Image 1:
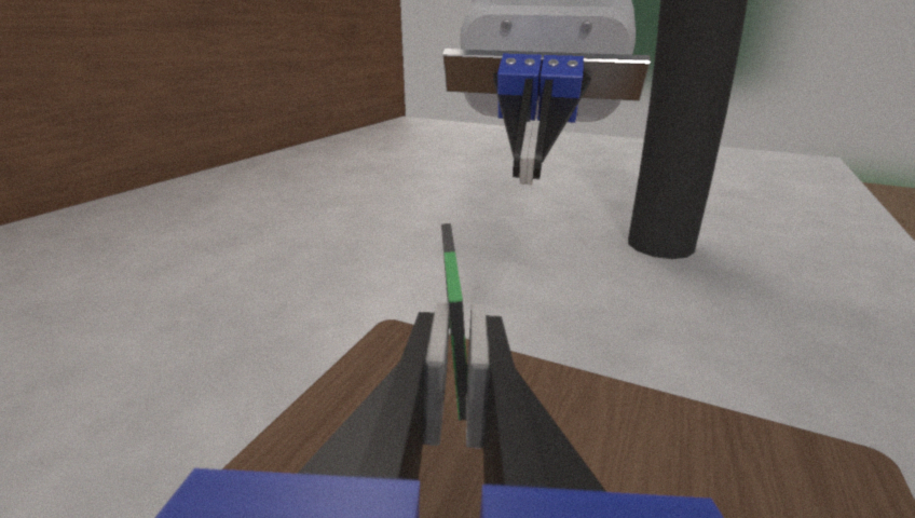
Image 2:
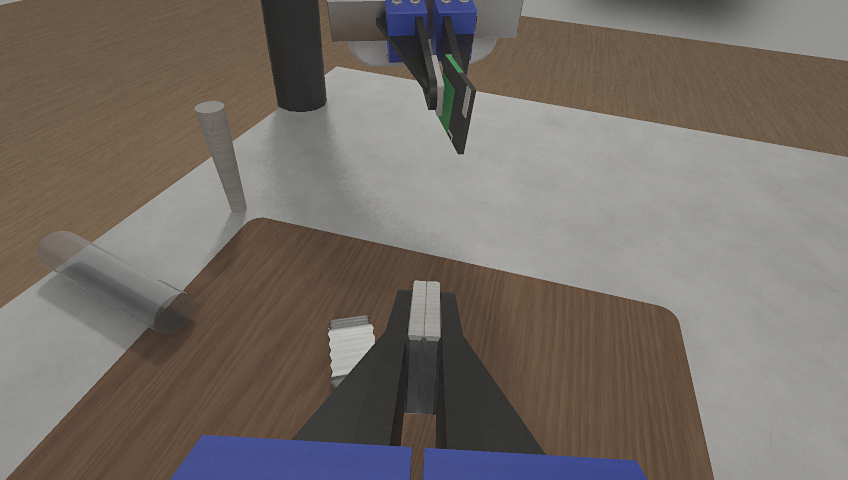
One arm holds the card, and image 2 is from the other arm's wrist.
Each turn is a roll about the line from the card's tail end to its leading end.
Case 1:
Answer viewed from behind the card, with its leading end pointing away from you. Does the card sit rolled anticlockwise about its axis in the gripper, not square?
Yes
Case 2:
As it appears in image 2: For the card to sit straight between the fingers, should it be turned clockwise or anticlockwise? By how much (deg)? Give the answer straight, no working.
6° anticlockwise
